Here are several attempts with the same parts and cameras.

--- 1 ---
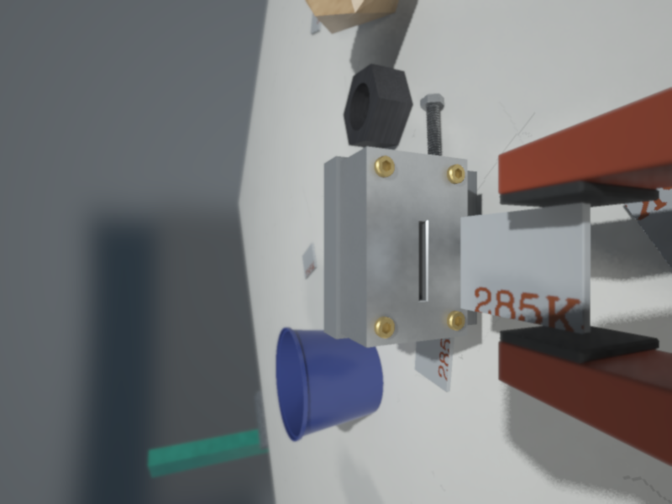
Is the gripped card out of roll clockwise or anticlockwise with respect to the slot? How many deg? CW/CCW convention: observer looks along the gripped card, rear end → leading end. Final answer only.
0°
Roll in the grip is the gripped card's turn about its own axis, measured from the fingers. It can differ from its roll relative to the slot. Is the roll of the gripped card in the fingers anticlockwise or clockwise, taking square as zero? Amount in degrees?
0°
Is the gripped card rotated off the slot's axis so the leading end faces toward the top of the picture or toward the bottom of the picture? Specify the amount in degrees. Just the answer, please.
0°

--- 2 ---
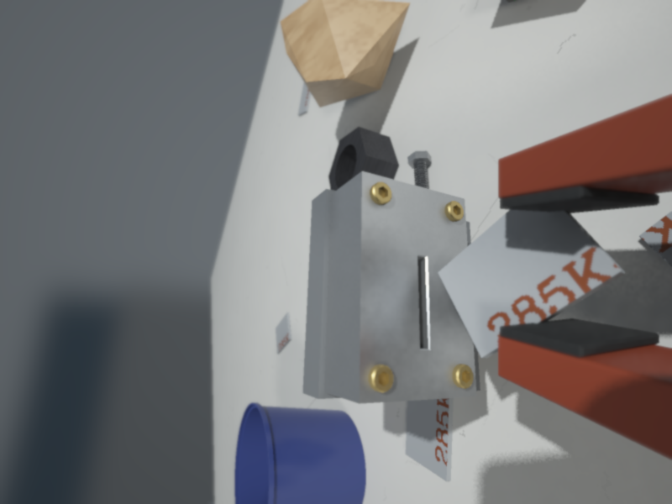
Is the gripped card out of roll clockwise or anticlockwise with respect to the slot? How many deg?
Clockwise, 1°
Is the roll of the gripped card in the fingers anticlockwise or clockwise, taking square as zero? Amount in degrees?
Clockwise, 15°
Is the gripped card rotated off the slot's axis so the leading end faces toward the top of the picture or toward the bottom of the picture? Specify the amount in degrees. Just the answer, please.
Down, 28°

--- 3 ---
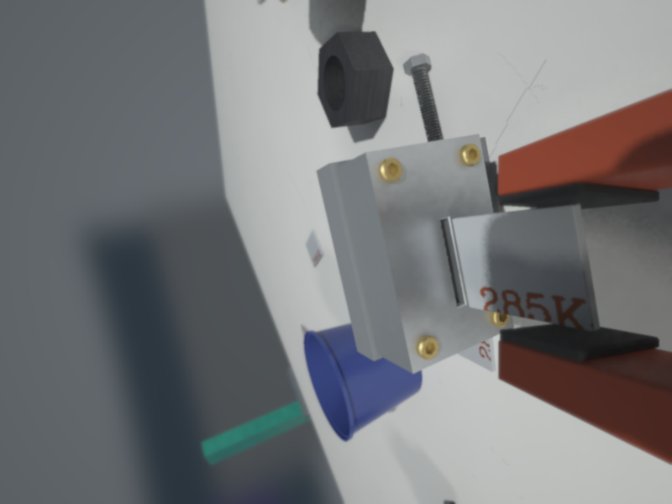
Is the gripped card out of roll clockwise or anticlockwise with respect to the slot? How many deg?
0°
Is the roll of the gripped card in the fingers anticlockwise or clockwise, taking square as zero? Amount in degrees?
Anticlockwise, 14°
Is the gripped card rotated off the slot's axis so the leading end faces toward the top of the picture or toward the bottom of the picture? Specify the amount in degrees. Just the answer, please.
0°

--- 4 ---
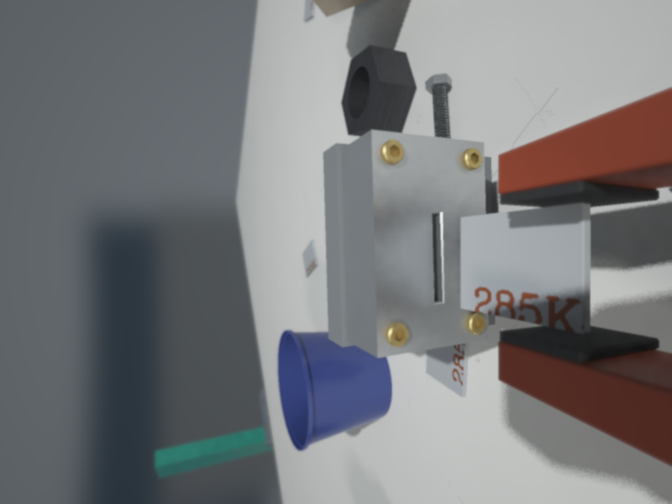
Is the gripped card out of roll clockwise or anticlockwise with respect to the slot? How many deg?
Clockwise, 2°
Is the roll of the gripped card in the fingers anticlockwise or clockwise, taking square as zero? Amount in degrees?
0°
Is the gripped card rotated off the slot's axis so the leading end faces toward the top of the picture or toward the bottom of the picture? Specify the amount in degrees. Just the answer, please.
0°

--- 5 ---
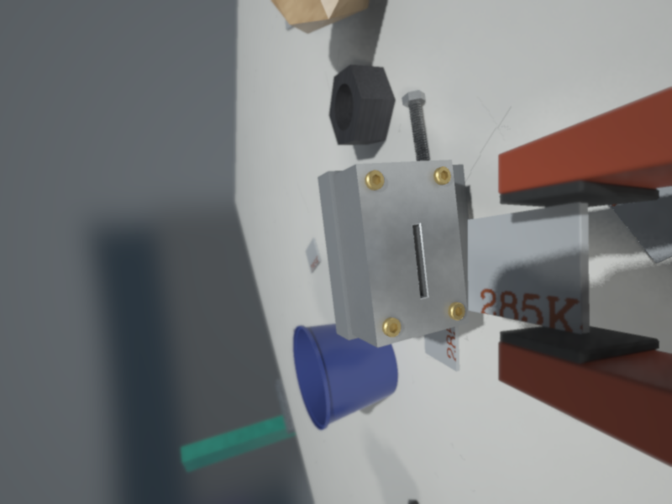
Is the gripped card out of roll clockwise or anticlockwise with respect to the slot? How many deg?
Clockwise, 8°
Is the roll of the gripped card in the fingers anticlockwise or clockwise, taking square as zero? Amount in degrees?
Clockwise, 1°
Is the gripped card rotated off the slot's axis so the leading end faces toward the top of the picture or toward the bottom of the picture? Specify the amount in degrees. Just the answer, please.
Down, 1°

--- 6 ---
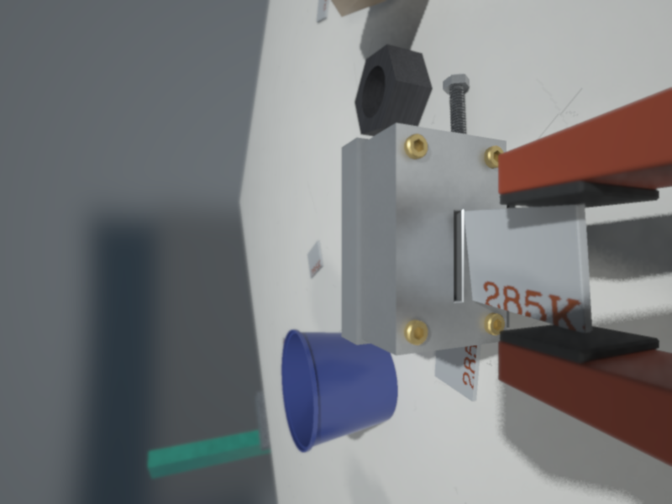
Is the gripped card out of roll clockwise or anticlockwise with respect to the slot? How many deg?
Anticlockwise, 10°
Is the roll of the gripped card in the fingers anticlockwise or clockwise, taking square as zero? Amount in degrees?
Anticlockwise, 9°
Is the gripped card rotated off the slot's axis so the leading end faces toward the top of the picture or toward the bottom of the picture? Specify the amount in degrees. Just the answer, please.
Up, 4°
